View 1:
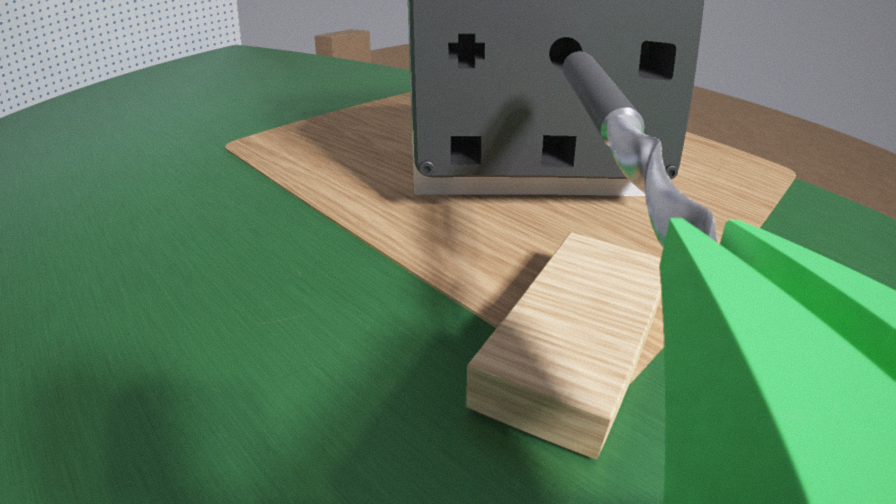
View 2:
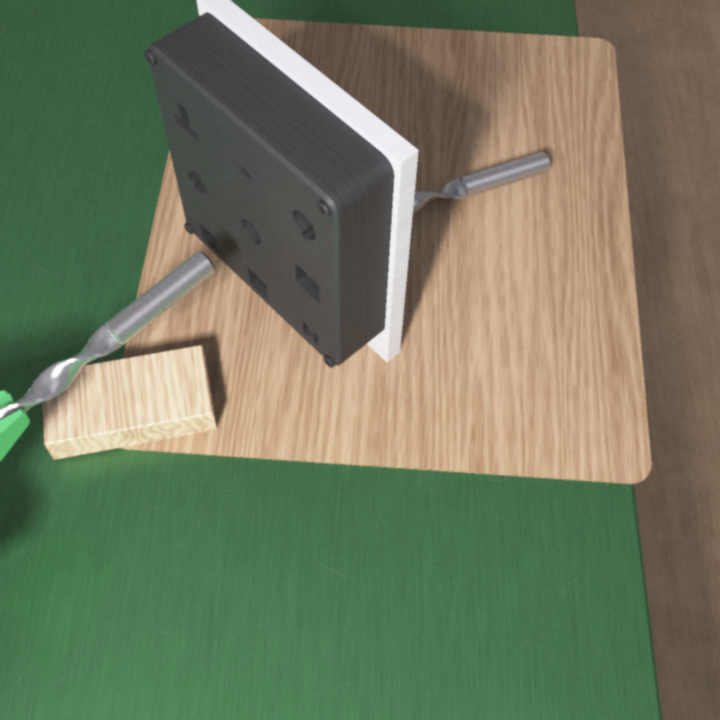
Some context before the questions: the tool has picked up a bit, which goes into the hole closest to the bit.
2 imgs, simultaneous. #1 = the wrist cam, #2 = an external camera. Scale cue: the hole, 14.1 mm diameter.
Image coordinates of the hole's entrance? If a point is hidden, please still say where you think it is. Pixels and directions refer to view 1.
(566, 53)
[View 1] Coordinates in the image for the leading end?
(578, 66)
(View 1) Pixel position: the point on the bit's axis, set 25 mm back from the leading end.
(596, 90)
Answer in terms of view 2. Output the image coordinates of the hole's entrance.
(250, 231)
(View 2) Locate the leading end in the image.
(208, 260)
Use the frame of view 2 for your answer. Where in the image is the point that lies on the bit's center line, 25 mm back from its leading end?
(165, 293)
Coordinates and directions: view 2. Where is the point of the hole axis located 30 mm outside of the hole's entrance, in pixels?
(200, 267)
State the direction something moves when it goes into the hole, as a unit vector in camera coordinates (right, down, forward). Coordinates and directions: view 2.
[0.73, -0.58, 0.35]
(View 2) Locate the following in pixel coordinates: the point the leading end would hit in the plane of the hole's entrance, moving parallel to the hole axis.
(249, 231)
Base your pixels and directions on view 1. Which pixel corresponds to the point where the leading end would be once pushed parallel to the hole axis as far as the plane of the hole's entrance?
(564, 54)
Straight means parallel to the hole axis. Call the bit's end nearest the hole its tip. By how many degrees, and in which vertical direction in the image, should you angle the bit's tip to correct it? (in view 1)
5.9° down
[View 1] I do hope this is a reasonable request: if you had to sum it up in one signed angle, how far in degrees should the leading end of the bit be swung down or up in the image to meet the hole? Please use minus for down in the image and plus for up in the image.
-5.9°
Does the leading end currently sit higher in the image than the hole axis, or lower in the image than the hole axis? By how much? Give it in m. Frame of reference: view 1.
0.0004 m lower
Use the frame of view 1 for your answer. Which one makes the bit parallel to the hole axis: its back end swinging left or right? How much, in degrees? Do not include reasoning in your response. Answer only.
0.2 degrees right
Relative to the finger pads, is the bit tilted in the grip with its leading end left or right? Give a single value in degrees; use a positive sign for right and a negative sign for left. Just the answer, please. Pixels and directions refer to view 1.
0.3
